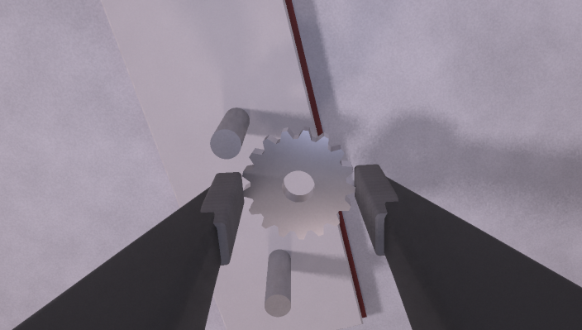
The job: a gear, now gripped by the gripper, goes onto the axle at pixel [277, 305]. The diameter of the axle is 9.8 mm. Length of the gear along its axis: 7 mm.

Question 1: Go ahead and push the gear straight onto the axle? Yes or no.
No. Swing the gear's tail end 4° to the right and 5° away from the viewer, pivoting on its leading end. Move the gear 7.3 mm to the left and 49.9 mm away from the viewer. Then guide it straight on.
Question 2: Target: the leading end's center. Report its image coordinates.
[299, 180]
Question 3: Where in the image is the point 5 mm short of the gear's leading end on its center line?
[298, 184]
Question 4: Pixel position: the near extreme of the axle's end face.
[277, 294]
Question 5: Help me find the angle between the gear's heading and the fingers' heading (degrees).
6°
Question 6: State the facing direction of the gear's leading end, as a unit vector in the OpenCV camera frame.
[0.03, -0.30, 0.95]
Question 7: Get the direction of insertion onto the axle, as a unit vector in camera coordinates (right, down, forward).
[-0.04, -0.37, 0.93]
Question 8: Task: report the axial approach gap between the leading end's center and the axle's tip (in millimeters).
2.1 mm
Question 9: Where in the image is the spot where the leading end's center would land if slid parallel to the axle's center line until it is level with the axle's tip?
[299, 178]
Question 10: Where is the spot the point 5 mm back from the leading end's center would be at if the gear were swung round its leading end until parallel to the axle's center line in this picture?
[299, 185]
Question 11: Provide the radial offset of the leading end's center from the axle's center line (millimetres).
50.4 mm
